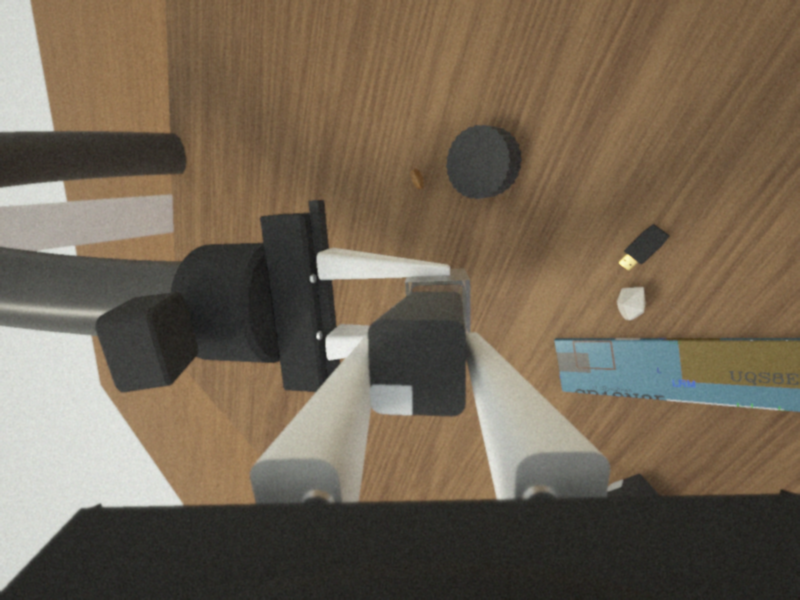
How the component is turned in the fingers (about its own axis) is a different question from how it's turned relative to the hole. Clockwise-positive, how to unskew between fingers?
-2°
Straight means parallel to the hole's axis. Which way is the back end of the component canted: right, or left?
It's canted left.
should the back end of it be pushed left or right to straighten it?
right
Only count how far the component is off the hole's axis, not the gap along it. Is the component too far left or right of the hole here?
left
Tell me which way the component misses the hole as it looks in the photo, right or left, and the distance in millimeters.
Left, 2.2 millimeters
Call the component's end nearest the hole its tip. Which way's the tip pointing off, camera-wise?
Away from the camera.
